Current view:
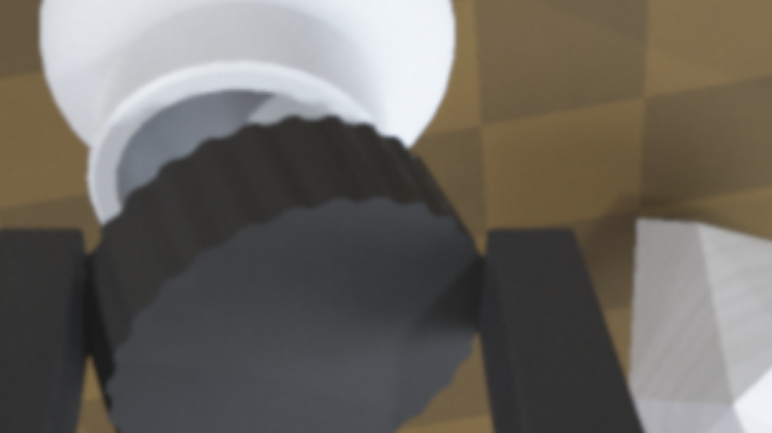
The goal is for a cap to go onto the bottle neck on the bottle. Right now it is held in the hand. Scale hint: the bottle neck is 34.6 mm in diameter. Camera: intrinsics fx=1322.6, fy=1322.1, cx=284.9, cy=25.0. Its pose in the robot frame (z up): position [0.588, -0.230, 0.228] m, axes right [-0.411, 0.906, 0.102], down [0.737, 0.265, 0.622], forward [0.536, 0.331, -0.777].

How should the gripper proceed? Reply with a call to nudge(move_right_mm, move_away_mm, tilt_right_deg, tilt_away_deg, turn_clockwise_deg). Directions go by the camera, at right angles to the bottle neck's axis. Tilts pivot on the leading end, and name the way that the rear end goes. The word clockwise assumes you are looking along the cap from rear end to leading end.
nudge(-2.8, 1.0, -19, 0, 0)

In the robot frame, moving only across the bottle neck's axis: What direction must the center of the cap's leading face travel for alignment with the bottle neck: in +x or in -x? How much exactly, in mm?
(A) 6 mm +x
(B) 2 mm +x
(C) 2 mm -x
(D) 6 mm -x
B

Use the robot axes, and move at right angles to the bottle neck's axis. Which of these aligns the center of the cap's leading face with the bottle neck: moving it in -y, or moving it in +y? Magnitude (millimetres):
-y, 2 mm

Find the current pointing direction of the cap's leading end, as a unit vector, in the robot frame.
[0.14, -0.19, -0.97]
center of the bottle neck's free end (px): x=241, y=188
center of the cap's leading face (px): x=265, y=265
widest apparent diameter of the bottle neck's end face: 294 px
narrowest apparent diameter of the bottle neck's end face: 220 px
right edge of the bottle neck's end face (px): x=388, y=192
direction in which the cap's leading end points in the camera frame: [-0.33, -0.55, 0.77]
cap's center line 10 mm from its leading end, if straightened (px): x=263, y=339
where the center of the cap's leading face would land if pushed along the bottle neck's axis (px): x=266, y=182
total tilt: 19 deg
